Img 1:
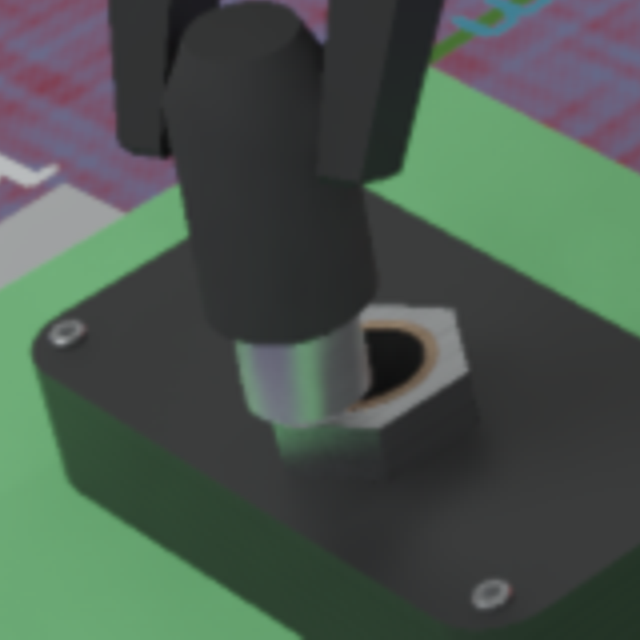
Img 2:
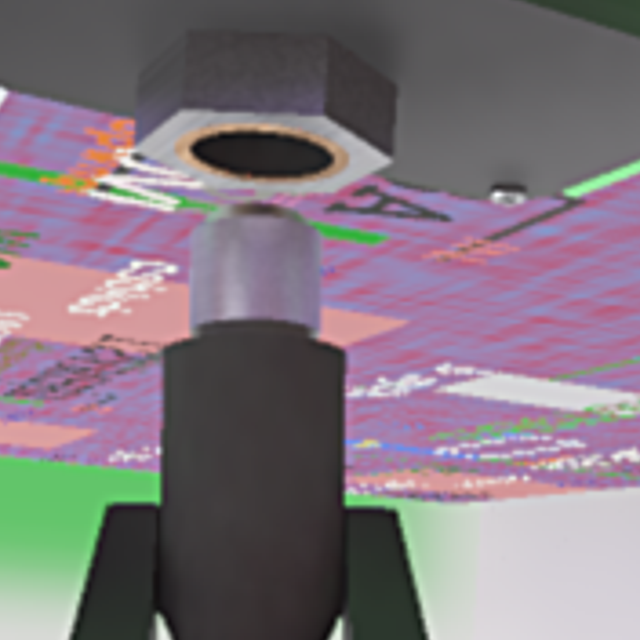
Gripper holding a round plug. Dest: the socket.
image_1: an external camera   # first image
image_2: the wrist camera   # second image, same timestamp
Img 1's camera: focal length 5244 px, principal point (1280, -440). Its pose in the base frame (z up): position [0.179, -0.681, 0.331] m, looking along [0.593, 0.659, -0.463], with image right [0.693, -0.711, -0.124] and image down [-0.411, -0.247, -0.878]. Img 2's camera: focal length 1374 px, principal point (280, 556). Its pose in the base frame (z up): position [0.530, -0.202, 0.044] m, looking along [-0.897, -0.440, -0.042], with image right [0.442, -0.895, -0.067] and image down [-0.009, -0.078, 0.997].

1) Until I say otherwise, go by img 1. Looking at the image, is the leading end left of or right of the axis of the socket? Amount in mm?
Left, 6.4 mm
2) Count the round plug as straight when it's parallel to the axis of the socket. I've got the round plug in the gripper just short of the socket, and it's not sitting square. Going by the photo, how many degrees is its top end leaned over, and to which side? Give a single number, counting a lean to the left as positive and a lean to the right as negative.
-3°
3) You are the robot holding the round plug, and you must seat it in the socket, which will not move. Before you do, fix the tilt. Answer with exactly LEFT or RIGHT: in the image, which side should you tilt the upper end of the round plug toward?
LEFT
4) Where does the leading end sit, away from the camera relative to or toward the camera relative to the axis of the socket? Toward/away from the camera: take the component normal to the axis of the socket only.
Toward
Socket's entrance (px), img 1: (363, 365)
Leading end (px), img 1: (311, 401)
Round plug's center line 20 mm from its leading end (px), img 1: (282, 247)
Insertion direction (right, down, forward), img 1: [0.12, 0.88, 0.46]
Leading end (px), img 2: (256, 217)
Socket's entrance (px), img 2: (262, 155)
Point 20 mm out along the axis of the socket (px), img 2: (247, 365)
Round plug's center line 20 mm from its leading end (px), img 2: (253, 412)
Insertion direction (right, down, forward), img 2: [0.07, -1.00, 0.04]
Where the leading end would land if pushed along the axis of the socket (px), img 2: (258, 188)
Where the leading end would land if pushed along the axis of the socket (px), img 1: (316, 422)
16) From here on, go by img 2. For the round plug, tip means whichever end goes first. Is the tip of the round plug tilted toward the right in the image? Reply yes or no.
no
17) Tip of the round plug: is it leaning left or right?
Left.
